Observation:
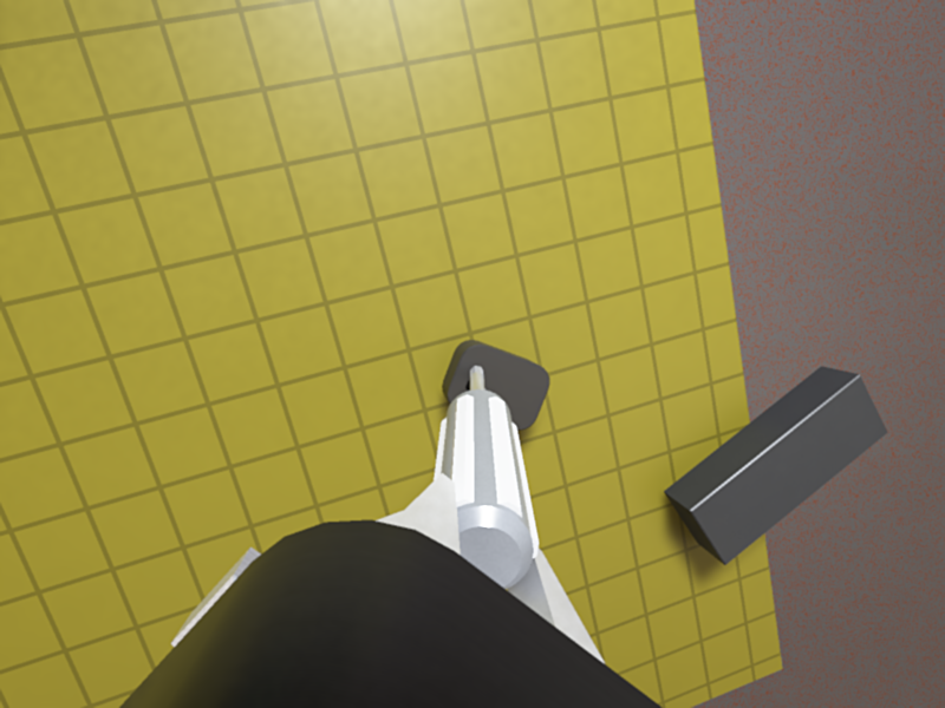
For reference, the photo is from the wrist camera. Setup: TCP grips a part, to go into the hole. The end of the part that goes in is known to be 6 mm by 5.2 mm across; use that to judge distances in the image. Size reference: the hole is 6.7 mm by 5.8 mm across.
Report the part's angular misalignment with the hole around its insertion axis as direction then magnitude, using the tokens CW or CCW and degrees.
CW 19
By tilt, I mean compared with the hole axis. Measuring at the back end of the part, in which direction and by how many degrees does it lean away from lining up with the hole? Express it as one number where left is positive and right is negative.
+12°
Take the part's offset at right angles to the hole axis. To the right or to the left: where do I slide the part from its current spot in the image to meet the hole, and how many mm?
To the left, 2 mm
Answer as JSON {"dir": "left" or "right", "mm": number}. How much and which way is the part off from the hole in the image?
{"dir": "right", "mm": 2}
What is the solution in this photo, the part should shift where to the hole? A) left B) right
A
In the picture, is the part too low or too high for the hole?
It's too high in the picture.
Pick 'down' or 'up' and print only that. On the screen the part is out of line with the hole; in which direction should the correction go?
down
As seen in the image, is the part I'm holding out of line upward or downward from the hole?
upward
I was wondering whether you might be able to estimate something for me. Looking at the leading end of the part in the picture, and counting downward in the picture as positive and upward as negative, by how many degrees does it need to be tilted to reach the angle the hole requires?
+7°
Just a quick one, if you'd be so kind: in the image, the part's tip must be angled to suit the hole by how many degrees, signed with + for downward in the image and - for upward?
+7°
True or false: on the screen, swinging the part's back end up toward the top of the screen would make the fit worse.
False
